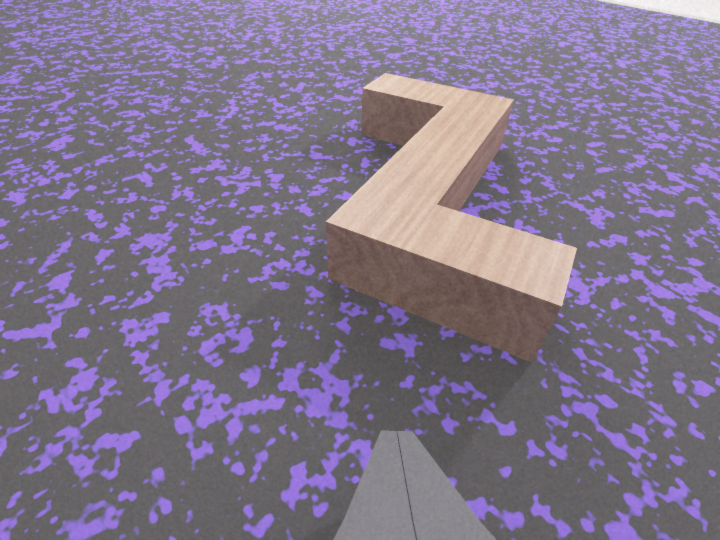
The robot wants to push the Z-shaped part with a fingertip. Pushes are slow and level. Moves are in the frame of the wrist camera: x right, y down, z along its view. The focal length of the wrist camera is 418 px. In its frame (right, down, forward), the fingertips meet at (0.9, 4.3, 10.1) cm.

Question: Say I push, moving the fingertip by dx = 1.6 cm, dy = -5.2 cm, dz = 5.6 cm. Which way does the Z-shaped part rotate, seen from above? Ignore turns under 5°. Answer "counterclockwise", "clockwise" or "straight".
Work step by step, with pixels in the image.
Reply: The push goes from (395, 450) to (425, 247).
In the image, it goes mostly up.
The center of mass is at (436, 174). Projected to the push's height, it's at (435, 180).
The push's line passes through the center of mass.
Pushing up, through the center of mass, slides it with almost no turn.
Answer: straight
